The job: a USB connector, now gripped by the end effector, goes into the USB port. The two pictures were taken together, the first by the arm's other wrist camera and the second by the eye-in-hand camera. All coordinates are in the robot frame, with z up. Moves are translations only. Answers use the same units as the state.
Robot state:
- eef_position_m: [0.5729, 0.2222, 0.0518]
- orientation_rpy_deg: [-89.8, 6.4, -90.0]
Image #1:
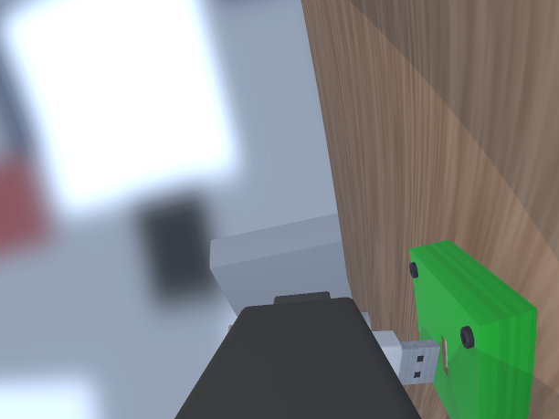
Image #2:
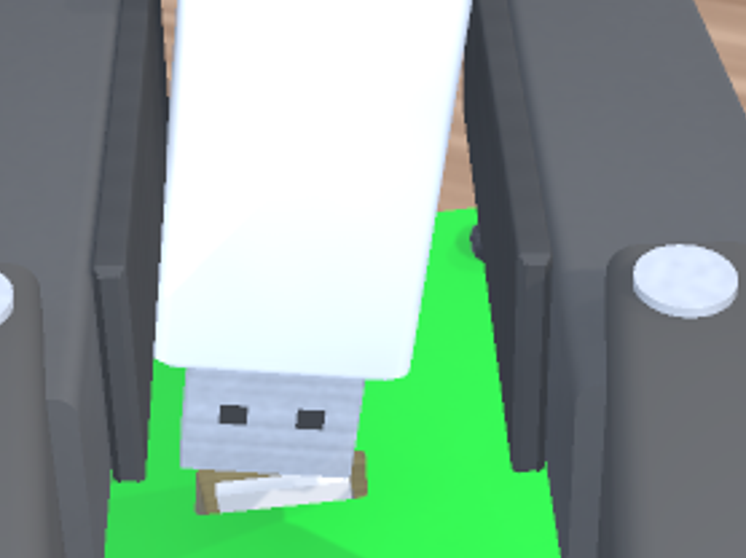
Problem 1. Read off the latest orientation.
[-89.8, 6.4, -90.0]

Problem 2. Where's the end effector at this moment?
[0.5729, 0.2222, 0.0518]
